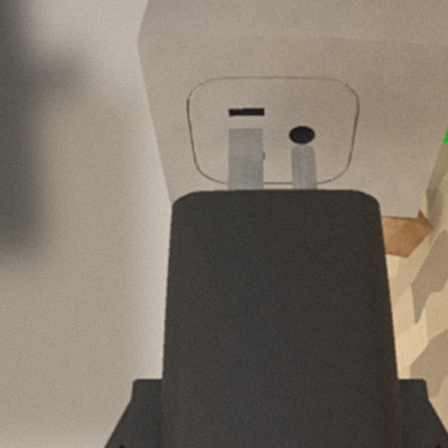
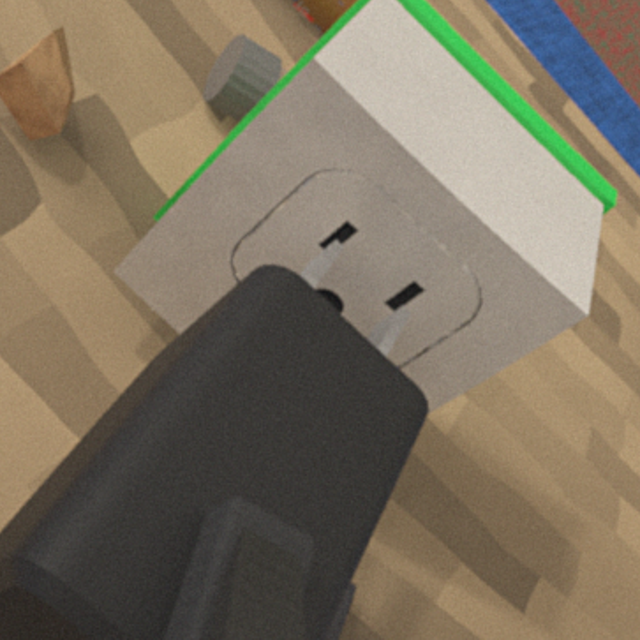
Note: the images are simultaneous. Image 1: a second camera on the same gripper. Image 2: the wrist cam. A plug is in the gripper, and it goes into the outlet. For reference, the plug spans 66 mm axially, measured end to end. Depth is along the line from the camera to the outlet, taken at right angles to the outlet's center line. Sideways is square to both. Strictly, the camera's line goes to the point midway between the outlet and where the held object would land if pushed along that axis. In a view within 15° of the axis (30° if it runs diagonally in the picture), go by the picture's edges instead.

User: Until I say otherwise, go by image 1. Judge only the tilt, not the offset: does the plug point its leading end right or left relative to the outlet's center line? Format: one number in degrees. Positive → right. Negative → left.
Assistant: -0.7

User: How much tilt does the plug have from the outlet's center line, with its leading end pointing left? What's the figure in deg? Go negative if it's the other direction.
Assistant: +0.7

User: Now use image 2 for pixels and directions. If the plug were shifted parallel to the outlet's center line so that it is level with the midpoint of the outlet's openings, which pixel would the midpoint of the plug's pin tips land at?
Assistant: [349, 283]

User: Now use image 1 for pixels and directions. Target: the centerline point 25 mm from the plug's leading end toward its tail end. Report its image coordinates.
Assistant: [275, 257]

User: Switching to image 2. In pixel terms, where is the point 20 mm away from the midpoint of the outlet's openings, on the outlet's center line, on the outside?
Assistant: [301, 376]

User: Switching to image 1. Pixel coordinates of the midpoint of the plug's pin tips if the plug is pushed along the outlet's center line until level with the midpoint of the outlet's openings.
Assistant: [272, 135]

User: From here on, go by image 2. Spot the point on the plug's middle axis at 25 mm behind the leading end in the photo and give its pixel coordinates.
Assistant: [259, 417]

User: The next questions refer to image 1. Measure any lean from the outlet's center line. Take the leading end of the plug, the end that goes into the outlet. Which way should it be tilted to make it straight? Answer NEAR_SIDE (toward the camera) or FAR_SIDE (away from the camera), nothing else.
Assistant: FAR_SIDE

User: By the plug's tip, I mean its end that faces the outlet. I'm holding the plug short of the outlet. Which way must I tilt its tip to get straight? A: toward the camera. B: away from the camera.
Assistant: B

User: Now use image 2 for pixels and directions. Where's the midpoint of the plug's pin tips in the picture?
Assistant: [339, 302]

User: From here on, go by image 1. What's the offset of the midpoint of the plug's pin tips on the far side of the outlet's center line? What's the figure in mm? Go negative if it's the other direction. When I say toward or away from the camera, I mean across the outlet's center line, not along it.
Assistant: +0.1

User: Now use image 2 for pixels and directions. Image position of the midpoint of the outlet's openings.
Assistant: [350, 284]

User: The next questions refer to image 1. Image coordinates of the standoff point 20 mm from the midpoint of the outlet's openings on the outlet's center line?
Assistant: [273, 209]

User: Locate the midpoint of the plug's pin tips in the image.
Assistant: [273, 150]

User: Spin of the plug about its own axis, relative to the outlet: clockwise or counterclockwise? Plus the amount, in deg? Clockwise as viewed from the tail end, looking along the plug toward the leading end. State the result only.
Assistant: 0.0 degrees

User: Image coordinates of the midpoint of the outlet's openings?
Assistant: [272, 134]
